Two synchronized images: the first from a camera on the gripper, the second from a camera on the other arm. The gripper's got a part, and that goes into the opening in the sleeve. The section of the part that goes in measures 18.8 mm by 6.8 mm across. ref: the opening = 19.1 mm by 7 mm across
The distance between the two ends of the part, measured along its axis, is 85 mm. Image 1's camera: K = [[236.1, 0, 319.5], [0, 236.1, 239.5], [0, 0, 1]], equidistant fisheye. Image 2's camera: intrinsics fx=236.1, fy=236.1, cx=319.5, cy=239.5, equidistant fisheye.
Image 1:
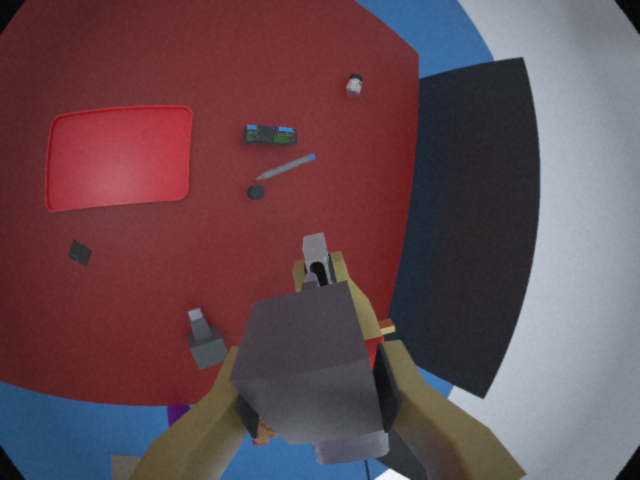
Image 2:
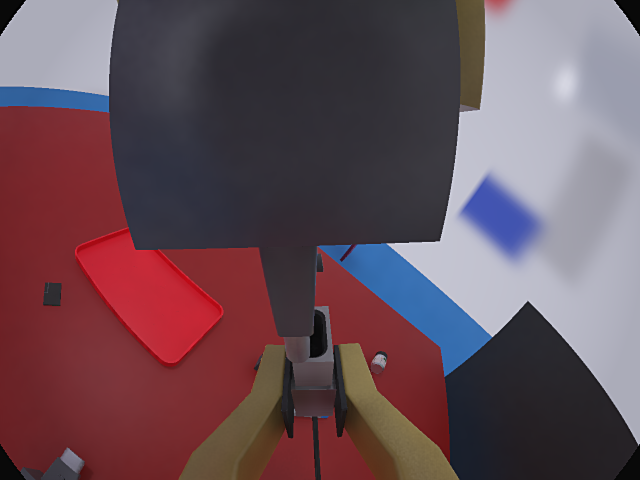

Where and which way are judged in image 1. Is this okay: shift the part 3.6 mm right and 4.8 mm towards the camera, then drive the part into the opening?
Not yet. Twist the part 2° clockwise, as seen from its tail end. Then make that move, and slide it straight in.
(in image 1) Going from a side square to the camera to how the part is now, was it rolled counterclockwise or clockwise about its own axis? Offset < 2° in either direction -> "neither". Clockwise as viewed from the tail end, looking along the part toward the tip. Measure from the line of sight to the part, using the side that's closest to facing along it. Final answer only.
Counterclockwise
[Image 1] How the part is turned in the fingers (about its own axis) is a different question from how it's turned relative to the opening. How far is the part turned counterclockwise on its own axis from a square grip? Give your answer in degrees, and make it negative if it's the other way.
14
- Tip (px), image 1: [313, 285]
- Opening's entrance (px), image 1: [319, 276]
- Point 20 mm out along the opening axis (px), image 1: [320, 295]
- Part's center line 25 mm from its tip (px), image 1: [314, 309]
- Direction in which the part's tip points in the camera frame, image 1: [-0.04, -0.34, 0.94]
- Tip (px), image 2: [298, 339]
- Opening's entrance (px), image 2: [312, 331]
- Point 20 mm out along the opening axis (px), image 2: [311, 281]
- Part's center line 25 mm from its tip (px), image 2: [292, 271]
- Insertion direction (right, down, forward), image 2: [-0.01, 0.89, 0.45]
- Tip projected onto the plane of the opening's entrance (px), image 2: [298, 341]
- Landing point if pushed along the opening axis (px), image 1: [313, 284]
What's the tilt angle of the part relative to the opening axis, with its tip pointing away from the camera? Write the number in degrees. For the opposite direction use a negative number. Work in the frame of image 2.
0
